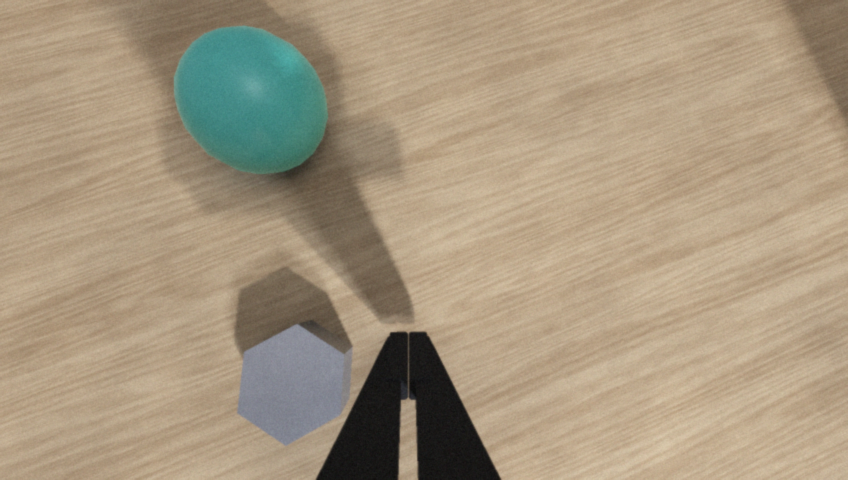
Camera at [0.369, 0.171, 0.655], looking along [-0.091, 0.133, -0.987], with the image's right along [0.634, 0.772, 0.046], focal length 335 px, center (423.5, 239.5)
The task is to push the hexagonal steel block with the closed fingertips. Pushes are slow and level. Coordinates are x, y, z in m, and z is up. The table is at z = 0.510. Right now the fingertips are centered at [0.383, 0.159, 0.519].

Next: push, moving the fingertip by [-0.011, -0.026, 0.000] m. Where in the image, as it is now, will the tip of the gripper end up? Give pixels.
[338, 362]

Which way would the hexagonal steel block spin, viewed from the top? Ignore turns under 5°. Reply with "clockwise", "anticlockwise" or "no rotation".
no rotation

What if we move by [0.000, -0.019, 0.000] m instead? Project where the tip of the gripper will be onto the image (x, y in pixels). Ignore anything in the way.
[369, 373]
